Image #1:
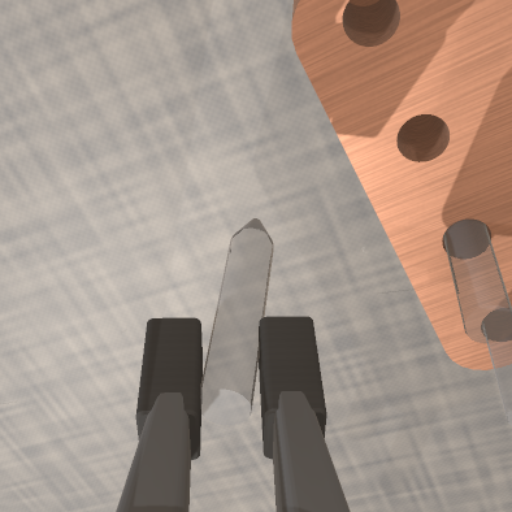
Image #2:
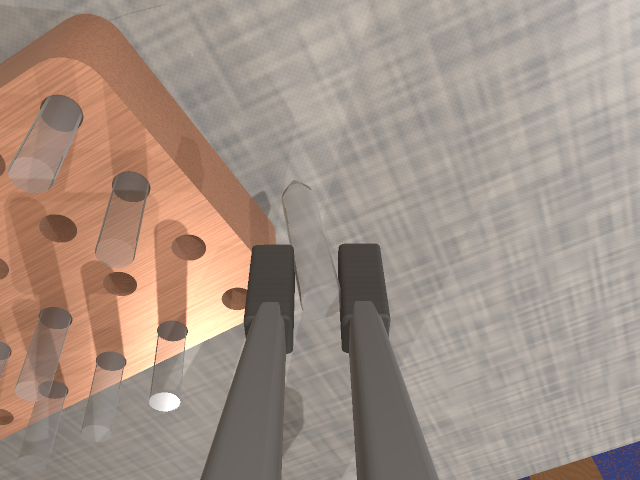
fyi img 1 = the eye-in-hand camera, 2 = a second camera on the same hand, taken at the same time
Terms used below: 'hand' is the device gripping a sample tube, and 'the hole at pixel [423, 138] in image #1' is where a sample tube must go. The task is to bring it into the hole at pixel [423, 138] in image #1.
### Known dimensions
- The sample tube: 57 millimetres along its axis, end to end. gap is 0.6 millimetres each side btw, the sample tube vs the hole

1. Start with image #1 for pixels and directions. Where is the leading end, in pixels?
(255, 222)

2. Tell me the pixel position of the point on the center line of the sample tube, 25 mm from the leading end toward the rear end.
(243, 292)

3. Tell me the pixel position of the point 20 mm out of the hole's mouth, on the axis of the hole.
(433, 184)

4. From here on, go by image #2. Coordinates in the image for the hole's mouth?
(188, 247)

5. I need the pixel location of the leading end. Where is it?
(294, 183)

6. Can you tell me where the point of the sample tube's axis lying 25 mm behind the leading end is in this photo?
(304, 227)

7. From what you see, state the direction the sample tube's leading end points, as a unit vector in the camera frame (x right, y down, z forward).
[-0.15, -0.56, 0.81]

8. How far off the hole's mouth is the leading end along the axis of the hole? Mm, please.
0.3 mm

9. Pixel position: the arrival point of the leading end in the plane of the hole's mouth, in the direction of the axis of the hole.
(294, 183)

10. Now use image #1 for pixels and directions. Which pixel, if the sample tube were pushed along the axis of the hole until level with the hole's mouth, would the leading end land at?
(255, 222)

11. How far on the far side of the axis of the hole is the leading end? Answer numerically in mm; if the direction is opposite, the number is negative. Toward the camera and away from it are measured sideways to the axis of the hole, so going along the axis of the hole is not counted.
18.7

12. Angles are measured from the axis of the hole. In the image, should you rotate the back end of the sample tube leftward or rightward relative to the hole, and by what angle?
Rightward, 3°

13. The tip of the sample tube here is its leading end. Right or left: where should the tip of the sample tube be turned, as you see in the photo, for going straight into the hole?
left

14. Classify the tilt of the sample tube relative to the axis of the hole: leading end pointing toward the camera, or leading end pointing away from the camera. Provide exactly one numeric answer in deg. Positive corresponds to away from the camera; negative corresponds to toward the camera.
-4

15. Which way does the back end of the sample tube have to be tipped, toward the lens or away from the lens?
Toward the lens

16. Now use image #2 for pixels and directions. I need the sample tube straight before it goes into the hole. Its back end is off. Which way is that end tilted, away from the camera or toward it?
Toward the camera.

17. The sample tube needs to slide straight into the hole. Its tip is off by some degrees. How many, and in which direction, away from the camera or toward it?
4 degrees, away from the camera.
